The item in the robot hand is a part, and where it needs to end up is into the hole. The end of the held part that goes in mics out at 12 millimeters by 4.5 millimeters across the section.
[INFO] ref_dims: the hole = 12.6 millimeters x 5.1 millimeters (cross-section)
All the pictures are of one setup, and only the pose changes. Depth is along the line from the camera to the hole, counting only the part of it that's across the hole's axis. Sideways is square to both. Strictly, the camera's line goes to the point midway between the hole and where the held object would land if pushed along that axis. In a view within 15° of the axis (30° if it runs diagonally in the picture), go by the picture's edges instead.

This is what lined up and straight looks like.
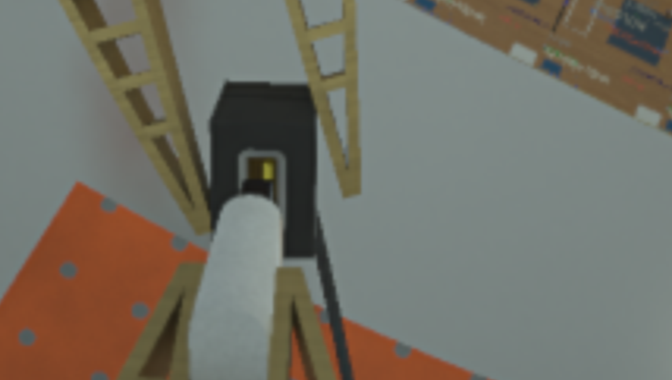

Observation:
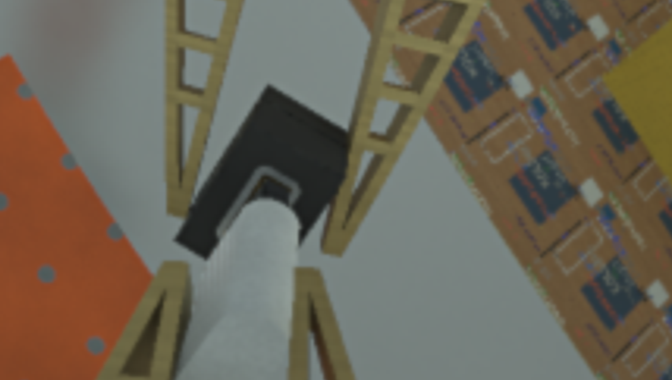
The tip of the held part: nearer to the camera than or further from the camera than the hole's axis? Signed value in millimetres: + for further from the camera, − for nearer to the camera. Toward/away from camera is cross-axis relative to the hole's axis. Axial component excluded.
0.1

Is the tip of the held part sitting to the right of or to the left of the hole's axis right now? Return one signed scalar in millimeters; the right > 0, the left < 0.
0.2
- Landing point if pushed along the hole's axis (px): [258, 213]
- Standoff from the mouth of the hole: 0.3 mm

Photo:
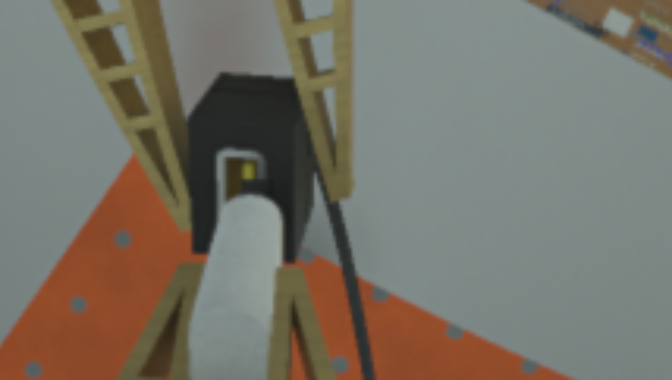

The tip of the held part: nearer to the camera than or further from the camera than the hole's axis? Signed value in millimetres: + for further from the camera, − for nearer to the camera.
0.5

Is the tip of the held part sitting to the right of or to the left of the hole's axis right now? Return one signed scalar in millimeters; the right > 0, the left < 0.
3.6
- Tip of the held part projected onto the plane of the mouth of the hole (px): [261, 206]
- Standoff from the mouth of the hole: 2.8 mm

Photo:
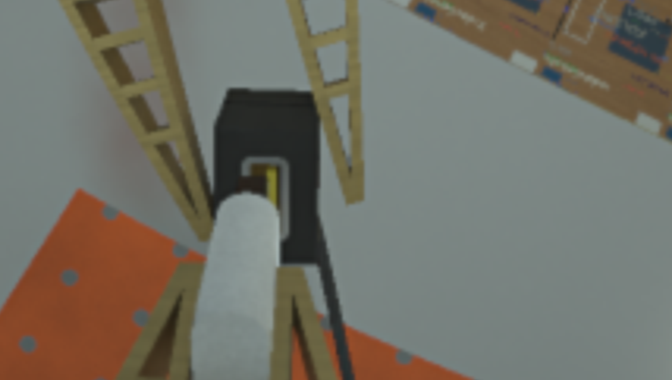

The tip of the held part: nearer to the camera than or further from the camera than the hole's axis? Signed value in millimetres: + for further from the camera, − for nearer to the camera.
-1.5

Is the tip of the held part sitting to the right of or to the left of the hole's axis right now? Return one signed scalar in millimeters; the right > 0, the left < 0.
-1.5
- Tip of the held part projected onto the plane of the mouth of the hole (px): [257, 189]
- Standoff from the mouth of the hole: 8.5 mm

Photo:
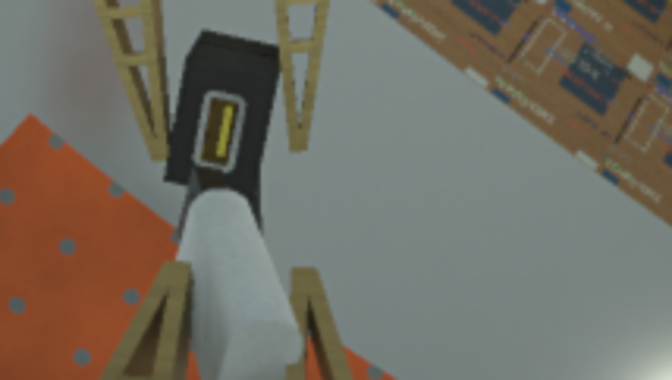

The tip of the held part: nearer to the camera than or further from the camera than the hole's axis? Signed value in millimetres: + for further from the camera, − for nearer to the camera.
1.5

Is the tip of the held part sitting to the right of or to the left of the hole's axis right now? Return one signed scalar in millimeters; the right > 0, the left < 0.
0.6
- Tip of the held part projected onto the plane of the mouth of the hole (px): [219, 140]
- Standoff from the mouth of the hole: 26.9 mm

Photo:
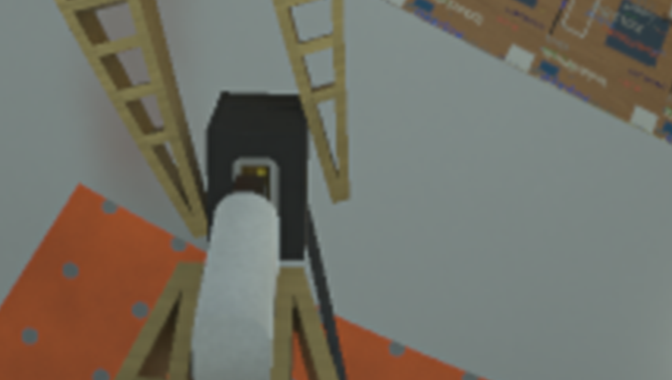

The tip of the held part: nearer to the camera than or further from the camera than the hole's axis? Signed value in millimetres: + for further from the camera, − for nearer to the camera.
-5.7
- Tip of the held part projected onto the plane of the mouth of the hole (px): [259, 168]
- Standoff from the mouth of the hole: 16.8 mm

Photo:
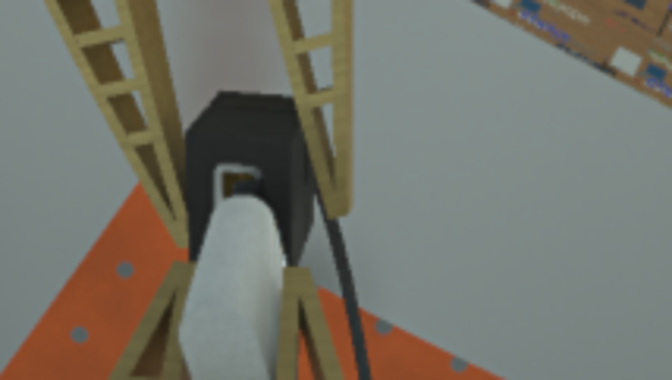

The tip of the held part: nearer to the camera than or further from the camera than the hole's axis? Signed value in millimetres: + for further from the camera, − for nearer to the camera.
-1.5

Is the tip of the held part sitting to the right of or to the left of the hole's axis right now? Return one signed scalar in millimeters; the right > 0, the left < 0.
2.9
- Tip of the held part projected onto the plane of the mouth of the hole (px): [259, 210]
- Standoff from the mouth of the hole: 1.3 mm

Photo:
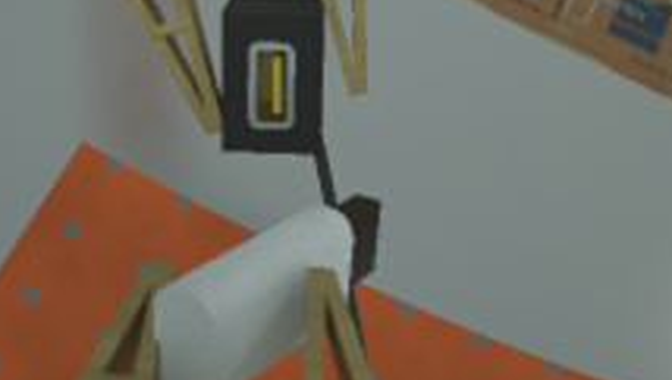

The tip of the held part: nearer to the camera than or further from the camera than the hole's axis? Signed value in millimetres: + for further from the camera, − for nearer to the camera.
16.2

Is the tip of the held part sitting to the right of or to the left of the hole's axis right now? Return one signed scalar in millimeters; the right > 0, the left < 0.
15.9
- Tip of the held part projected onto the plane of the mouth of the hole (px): [361, 182]
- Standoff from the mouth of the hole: 20.0 mm
